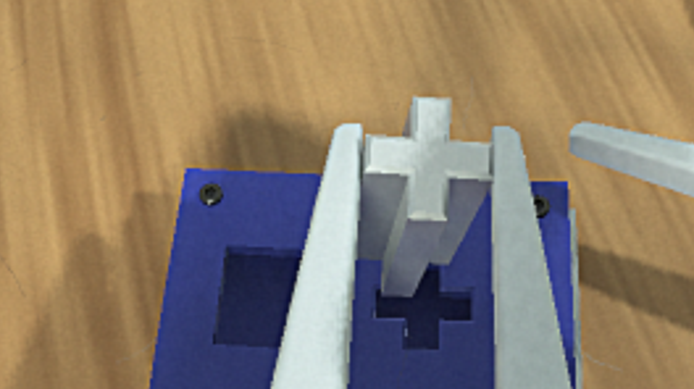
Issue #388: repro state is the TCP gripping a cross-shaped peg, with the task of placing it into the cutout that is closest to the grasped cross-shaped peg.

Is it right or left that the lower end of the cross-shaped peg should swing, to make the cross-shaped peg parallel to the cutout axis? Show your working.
Lower end at (398, 247)
30 mm back along its center line: (420, 184)
If it were straight, that would be at (395, 134)
The difference has a component of 25.0 px right
At about 7.97 px/mm, that's 25.0 / 7.97 = 3.1 mm
Its top leans asin(3.1 / 30) = 6° that way, so its lower end points left
Answer: Right
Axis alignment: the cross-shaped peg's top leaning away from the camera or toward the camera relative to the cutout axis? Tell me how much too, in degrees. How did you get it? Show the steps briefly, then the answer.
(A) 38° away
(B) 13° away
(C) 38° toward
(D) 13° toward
If it were straight, the cross-shaped peg would be seen about 29° from end-on
It's seen about 16° from end-on
Its top leans 29 - 16 = 13° toward the camera, so its lower end points away from the camera
Answer: D
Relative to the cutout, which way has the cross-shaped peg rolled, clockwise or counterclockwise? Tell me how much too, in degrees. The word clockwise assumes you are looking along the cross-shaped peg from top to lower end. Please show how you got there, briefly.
Across its lower end, its midline runs from (351, 244) to (444, 250)
Matched to the cutout, that would run from (351, 243) to (444, 251)
So it's rolled about 1° counterclockwise
Answer: 1° counterclockwise
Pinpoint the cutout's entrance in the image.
(423, 303)
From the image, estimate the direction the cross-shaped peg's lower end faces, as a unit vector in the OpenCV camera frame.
[-0.12, 0.44, 0.89]
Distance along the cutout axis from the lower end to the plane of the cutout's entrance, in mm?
19.5 mm
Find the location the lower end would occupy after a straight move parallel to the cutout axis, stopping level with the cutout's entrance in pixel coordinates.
(399, 304)
